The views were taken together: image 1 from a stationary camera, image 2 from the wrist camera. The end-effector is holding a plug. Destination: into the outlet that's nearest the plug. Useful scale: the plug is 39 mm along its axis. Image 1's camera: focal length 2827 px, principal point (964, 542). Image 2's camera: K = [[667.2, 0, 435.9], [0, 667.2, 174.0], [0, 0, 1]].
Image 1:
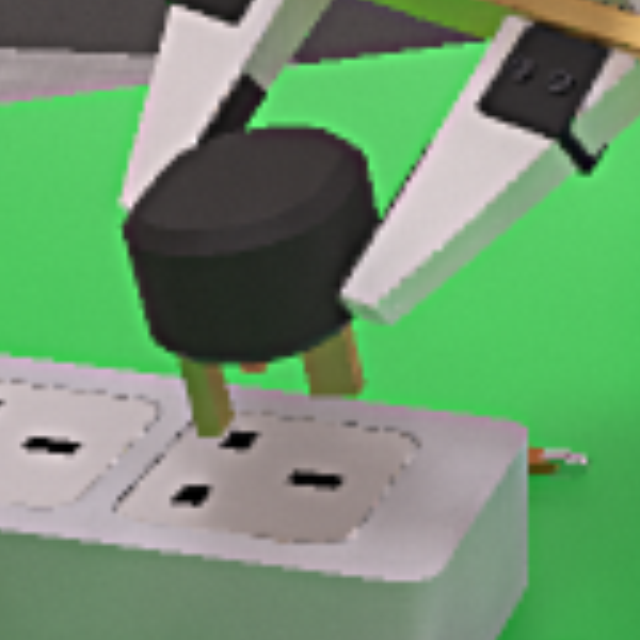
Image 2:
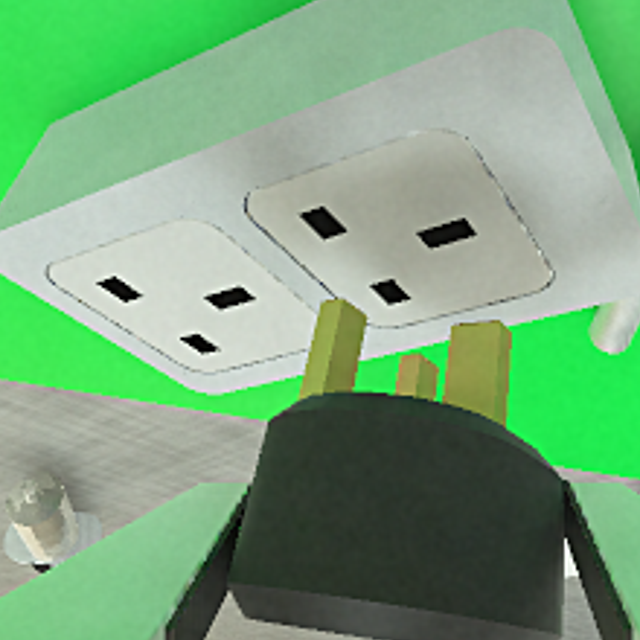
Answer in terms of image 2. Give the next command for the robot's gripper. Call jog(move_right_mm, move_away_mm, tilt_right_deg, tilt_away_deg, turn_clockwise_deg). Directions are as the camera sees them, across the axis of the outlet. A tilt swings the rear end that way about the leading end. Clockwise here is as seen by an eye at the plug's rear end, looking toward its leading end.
jog(-5.6, 0.5, 5, -9, 2)
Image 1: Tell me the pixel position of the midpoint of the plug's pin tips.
(294, 394)
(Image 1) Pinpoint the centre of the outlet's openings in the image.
(271, 474)
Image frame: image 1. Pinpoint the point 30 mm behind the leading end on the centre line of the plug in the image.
(254, 227)
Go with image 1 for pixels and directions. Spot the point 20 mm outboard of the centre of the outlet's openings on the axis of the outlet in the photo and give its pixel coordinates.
(268, 364)
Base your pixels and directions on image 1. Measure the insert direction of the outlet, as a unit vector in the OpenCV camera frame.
[-0.08, 0.89, 0.45]
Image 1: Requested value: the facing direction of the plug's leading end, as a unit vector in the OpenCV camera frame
[0.09, 0.85, 0.51]
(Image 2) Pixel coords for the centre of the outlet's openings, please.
(406, 245)
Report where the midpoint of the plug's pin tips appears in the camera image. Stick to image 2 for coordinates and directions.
(437, 330)
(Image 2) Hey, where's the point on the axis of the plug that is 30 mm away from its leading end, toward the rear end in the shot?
(408, 555)
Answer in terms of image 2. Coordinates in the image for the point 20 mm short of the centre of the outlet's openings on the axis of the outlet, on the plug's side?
(399, 353)
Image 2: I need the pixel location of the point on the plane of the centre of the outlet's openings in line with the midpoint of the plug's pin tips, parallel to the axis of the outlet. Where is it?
(439, 245)
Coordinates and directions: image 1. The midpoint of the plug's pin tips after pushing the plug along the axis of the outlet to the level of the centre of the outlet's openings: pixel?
(297, 483)
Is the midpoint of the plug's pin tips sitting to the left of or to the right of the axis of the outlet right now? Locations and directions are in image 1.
Right
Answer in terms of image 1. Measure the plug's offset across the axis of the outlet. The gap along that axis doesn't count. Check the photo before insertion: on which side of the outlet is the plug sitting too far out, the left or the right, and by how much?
The right, 4 mm
